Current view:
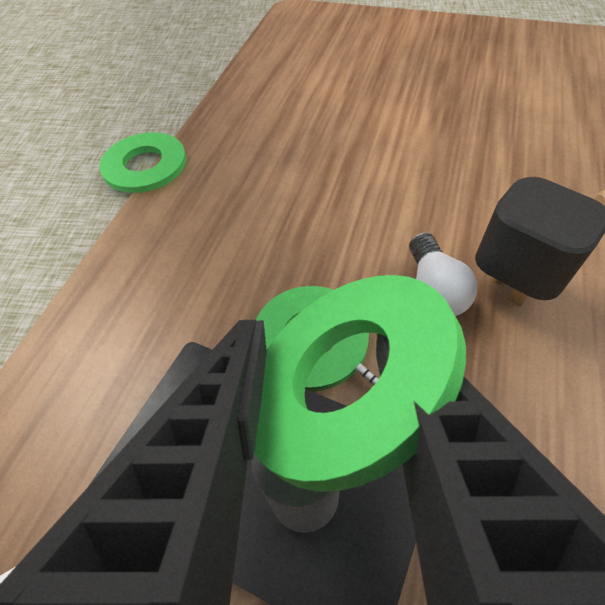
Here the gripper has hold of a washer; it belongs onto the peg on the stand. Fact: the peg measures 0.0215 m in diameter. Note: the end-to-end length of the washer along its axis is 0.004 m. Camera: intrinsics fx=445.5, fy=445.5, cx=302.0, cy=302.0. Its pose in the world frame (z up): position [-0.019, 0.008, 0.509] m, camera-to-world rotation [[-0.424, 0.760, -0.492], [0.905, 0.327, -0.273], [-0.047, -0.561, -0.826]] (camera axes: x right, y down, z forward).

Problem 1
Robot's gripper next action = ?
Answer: Swing the washer's rear end 31.1 degrees right and 16.7 degrees towards the camera, pivoting on its lower end. Shift the washer 12.2 mm left and 10.3 mm towards the camera. Then guide it straight on.

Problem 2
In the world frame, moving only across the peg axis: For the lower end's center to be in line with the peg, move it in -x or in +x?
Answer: +x

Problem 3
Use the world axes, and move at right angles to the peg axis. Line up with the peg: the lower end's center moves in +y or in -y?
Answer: -y

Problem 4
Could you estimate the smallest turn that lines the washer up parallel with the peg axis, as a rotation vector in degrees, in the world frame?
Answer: [-35, 0, 0]

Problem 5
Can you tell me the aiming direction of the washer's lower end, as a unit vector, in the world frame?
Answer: [0.00, 0.57, -0.82]
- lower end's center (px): [349, 375]
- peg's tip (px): [296, 457]
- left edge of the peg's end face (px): [251, 458]
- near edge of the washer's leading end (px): [341, 491]
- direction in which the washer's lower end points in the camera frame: [0.56, 0.65, 0.52]
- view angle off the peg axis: 15.4 degrees
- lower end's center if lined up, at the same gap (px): [290, 426]
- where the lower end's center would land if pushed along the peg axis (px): [346, 413]
